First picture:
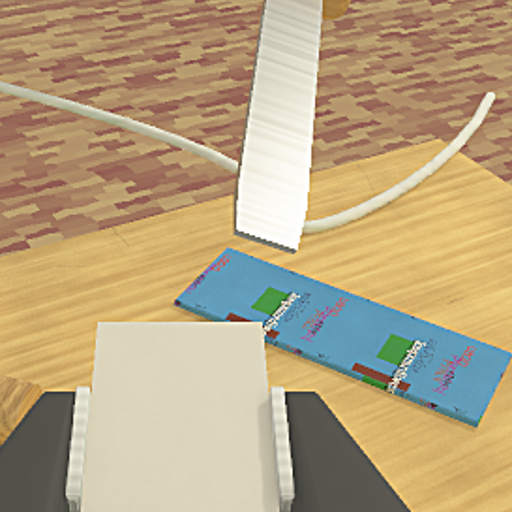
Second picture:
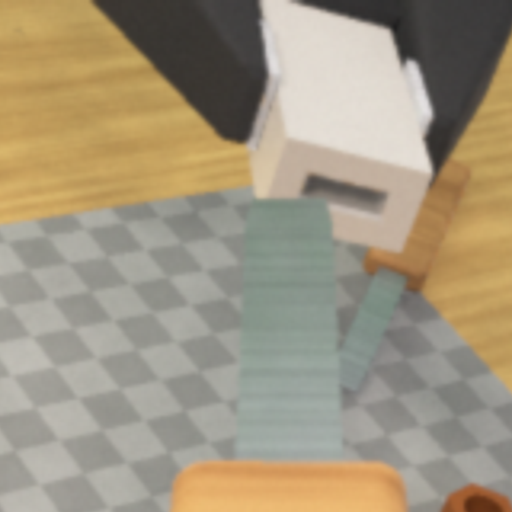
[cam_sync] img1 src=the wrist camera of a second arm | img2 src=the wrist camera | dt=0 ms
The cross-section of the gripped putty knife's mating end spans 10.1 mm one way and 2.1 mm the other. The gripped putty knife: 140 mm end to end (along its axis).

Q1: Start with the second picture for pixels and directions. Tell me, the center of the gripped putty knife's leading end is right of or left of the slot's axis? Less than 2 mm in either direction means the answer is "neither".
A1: Left

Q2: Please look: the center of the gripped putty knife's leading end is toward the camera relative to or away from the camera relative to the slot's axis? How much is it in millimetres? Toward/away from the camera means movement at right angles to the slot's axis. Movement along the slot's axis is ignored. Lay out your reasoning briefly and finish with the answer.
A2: The second picture: tip at (289, 201), slot at (345, 197)
The first picture: tip at (265, 242), slot at (180, 357)
Let g be the gap along the axis, d the offset away from the second picture's camera, and s the offset to the right in the second picture
s ≈ -7.0 mm
In the second picture it looks -1.1 mm out along the axis: 0.52 g + 0.85 d + 0.02 s = -1.1
In the first picture it looks 15.2 mm out along the axis: 0.7 g - 0.62 d + 0.35 s = 15.2
Solving: g = 15.7 mm, d = -10.7 mm
=> 10.7 mm toward

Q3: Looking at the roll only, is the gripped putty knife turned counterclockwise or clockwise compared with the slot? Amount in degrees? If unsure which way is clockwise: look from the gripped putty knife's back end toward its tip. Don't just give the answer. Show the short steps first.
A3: Across its tip, its midline runs from (253, 201) to (325, 201)
Matched to the slot, that would run from (254, 191) to (323, 212)
So it's rolled about 17° counterclockwise
=> 17° counterclockwise

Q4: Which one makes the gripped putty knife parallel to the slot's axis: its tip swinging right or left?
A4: Left

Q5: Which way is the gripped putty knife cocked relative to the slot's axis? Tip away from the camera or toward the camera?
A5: Away
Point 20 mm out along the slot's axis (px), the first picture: (180, 256)
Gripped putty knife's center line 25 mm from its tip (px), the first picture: (278, 127)
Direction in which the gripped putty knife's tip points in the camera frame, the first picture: [-0.14, 0.73, -0.67]
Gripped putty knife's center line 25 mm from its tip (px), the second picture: (289, 296)
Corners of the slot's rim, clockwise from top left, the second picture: (309, 176), (390, 195), (381, 217), (301, 198)
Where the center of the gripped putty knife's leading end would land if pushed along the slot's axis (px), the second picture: (276, 135)
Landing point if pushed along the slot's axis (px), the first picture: (273, 322)
